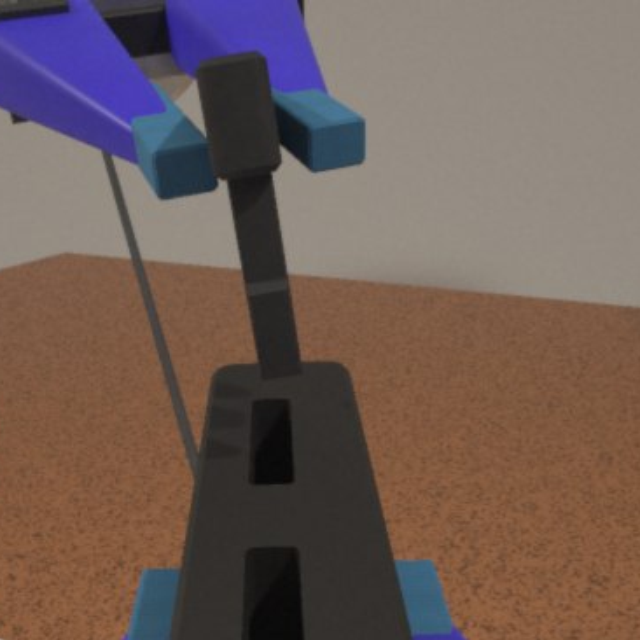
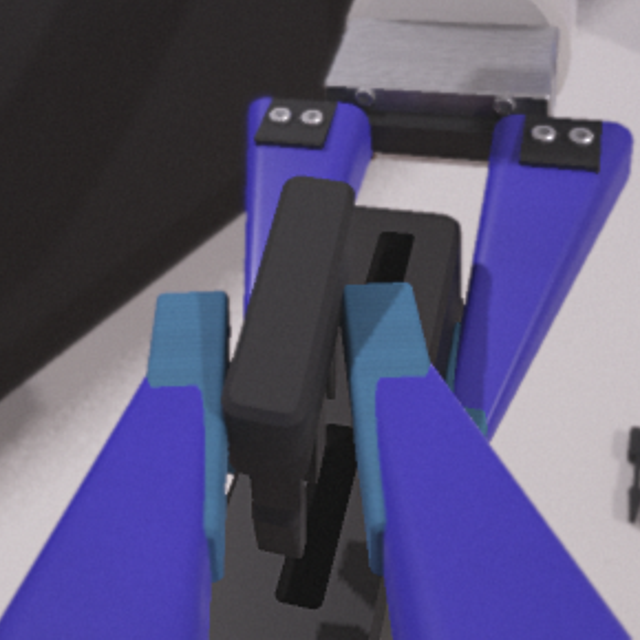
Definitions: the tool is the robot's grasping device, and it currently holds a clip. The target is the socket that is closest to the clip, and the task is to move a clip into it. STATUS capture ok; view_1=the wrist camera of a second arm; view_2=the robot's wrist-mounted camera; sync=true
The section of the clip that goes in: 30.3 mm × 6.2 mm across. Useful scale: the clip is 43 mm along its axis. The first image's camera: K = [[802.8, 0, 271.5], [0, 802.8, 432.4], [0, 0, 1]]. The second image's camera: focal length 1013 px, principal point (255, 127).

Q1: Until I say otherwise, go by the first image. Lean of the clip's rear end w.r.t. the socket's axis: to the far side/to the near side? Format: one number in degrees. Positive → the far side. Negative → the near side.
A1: 7
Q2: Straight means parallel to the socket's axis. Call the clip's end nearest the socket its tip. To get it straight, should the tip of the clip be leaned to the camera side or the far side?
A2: Lean it 7° to the far side.
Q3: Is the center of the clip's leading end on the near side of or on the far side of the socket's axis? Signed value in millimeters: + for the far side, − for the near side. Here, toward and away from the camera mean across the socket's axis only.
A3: 2
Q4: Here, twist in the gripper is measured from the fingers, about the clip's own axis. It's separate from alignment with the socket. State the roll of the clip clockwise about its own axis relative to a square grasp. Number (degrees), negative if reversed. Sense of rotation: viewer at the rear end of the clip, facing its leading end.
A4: 15
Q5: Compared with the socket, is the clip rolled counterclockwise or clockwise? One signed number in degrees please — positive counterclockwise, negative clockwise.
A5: 2
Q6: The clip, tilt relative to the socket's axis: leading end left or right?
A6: Right
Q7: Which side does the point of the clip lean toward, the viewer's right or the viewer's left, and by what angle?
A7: The viewer's right, 7°
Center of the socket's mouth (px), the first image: (271, 437)
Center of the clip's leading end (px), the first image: (278, 355)
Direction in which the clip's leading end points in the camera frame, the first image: [0.16, 0.93, 0.33]
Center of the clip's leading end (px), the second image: (299, 461)
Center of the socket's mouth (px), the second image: (322, 509)
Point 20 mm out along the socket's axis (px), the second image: (309, 426)
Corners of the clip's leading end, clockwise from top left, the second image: (298, 375), (338, 382), (301, 559), (256, 549)
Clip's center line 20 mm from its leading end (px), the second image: (297, 388)
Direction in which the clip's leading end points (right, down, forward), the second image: [0.05, 0.70, 0.71]
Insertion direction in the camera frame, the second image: [0.13, 0.80, 0.58]
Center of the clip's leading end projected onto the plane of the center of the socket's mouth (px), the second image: (309, 517)
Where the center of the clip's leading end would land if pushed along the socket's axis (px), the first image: (281, 432)
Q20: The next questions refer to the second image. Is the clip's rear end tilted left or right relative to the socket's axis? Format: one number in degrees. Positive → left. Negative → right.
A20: -4
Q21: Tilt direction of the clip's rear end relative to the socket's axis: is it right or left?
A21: Right
